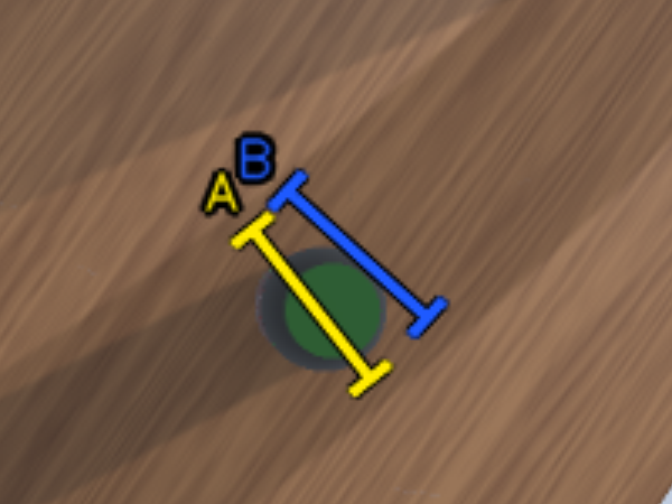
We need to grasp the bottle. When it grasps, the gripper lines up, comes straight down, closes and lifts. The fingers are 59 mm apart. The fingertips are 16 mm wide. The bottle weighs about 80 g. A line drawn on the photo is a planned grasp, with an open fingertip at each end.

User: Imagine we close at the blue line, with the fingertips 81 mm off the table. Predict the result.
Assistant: It slips out as the fingers close.
